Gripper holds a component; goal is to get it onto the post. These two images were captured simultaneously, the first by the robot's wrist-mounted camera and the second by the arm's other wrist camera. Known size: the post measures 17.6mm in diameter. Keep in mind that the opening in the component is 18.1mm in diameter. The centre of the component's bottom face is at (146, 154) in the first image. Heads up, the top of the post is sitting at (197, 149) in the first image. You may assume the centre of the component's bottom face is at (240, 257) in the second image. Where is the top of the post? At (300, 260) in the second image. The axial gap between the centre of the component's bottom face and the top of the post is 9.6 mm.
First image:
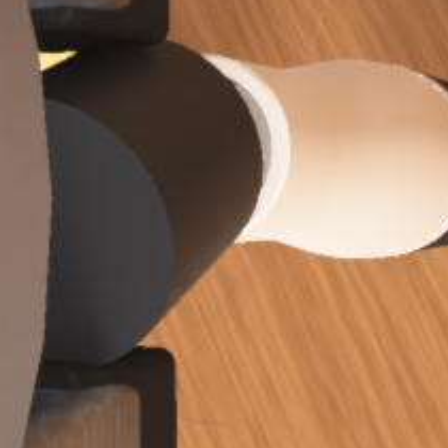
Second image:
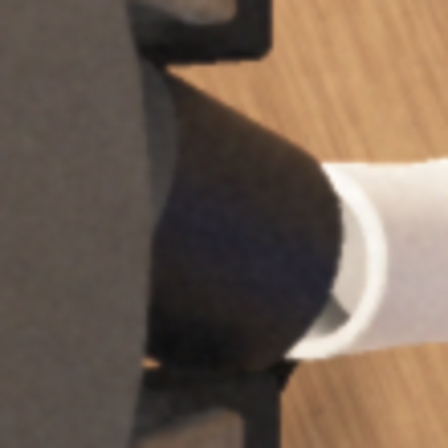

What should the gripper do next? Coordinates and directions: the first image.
Tilt the component's back end 17.6° toward the top of the picture and 3.0° further from the camera, pivoting on its leading end. Move the component 1 mm toward the top of the picture and 1 mm nearer to the camera. Then push it straight on.
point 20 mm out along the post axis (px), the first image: (97, 143)
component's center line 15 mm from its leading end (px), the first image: (72, 211)
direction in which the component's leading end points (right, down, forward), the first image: [0.38, -0.28, 0.88]
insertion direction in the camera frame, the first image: [0.43, 0.03, 0.90]
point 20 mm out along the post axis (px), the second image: (152, 269)
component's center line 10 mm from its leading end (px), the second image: (162, 222)
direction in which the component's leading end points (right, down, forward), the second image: [0.61, 0.32, 0.73]
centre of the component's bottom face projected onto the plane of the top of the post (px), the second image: (306, 253)
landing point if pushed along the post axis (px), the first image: (191, 156)
